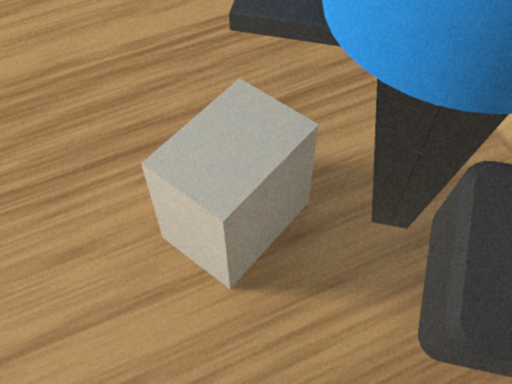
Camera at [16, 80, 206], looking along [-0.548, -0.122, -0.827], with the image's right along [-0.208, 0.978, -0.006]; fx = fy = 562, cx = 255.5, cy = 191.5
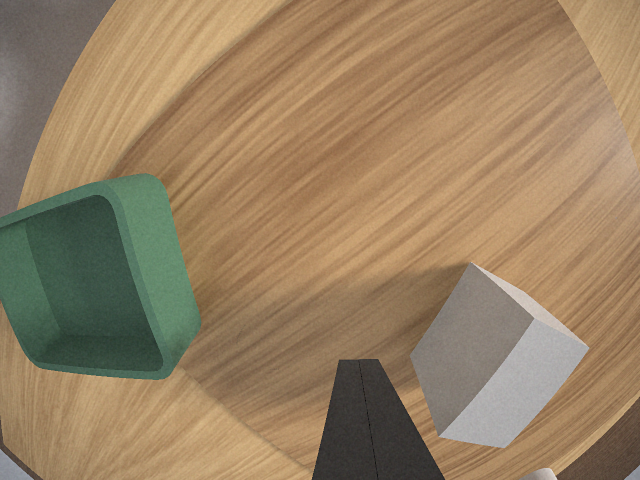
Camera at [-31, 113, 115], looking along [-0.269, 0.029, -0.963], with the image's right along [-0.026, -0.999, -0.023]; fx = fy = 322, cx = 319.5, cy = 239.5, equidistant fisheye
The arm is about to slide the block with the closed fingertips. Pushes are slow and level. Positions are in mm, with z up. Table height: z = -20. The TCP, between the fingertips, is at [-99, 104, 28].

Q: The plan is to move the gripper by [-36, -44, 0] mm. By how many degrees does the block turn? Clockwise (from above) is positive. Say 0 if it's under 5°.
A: -27

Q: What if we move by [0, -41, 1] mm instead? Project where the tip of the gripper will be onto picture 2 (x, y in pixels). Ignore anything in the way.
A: [470, 356]

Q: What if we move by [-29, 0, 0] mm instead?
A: [354, 421]
